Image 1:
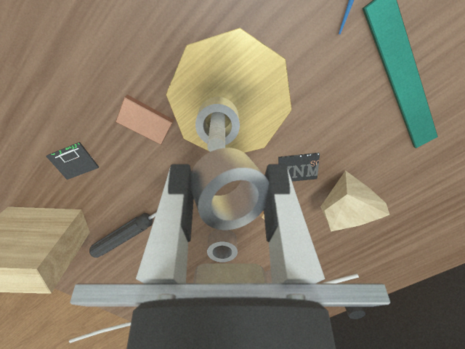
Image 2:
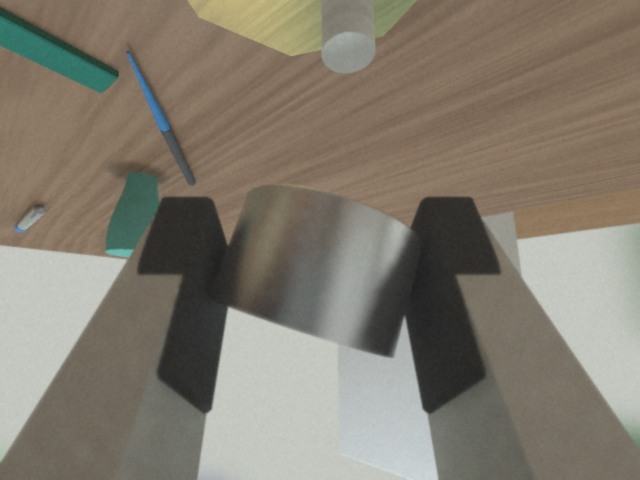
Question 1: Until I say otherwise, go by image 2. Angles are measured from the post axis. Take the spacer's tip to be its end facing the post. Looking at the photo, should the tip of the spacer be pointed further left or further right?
It should be pointed further left.

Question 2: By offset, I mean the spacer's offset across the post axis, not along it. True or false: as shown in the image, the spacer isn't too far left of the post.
False

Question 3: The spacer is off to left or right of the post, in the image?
Left
